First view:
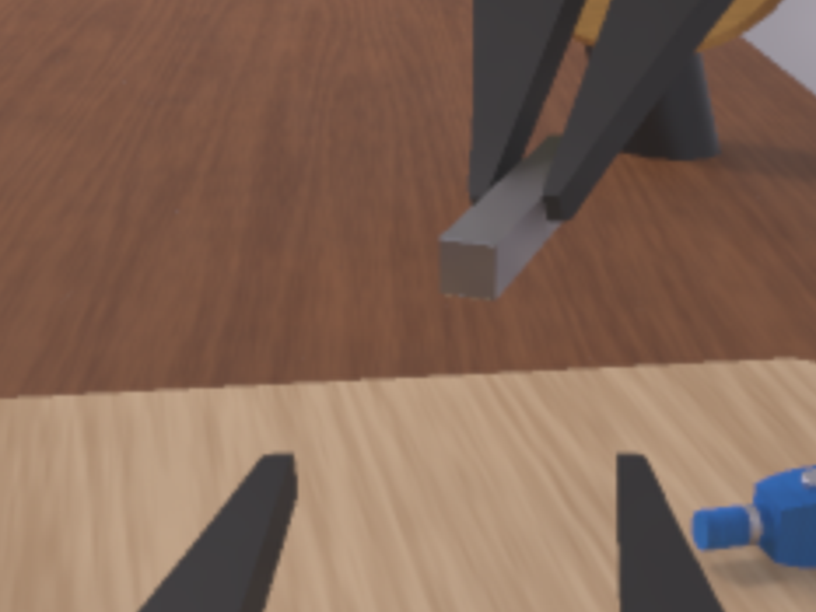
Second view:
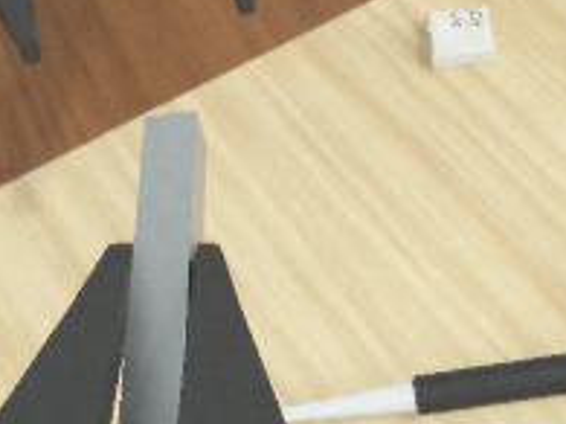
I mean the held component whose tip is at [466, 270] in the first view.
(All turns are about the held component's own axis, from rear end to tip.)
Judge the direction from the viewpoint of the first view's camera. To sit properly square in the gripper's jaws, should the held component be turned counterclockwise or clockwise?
Counterclockwise
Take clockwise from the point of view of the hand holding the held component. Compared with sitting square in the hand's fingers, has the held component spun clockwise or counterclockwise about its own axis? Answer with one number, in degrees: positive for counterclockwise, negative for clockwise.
9
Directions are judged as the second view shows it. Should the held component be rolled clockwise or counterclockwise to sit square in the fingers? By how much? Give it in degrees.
9° clockwise
